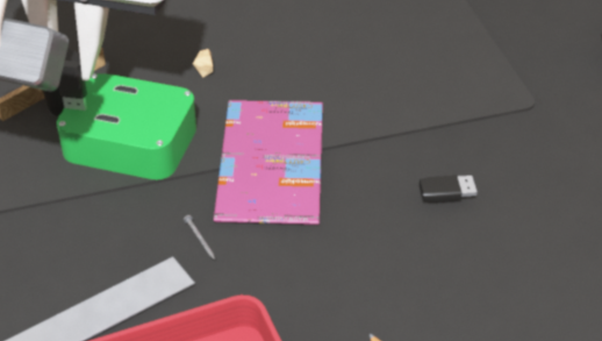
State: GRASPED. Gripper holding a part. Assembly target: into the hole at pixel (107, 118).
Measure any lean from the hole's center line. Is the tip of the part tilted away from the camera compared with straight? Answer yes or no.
no
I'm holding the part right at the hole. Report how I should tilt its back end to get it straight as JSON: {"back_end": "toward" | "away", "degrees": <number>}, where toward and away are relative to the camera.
{"back_end": "toward", "degrees": 8.0}
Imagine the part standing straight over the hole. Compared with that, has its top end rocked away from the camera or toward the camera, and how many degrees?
Away from the camera, 8.0 degrees.
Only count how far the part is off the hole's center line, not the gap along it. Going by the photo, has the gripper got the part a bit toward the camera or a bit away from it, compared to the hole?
A bit away from the camera, 12.8 mm.
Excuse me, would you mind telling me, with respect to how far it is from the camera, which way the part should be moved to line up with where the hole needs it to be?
Nearer the camera
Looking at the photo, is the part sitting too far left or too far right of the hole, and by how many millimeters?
Too far left, 17.7 mm
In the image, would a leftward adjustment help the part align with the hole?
No
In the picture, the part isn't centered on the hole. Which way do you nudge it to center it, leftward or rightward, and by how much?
Rightward, 17.7 mm
